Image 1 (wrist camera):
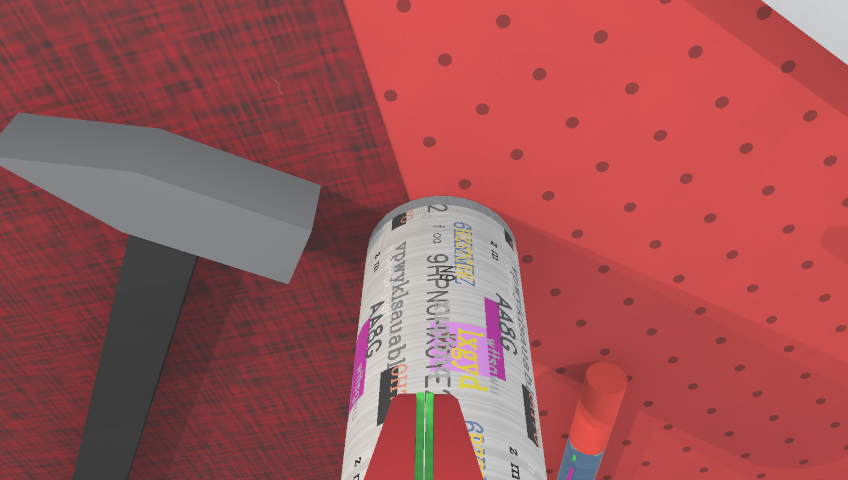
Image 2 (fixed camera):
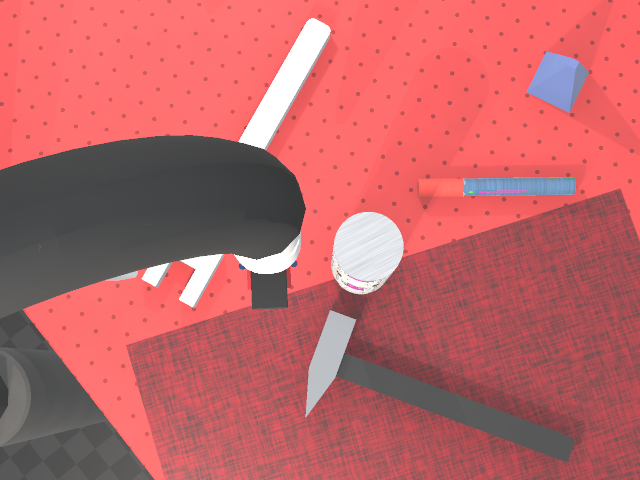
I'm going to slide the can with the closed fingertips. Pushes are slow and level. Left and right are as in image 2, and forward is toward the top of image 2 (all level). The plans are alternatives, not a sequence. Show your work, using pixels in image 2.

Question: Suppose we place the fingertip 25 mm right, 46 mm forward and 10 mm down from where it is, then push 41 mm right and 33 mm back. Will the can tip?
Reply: Center of mass: (364, 256)
Path: (308, 203) to (360, 244)
The push is 111 mm up, and the edge of the base is 26 mm past the center of mass.
Tipping takes table friction over about 0.2, and most tables have more.
Answer: Yes.

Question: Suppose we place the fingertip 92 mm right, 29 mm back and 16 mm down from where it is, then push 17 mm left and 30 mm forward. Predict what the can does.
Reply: Center of mass: (364, 256)
Path: (392, 298) to (371, 260)
The push is 105 mm up, and the edge of the base is 26 mm past the center of mass.
Tipping takes table friction over about 0.2, and most tables have more.
Answer: It starts to tip over.
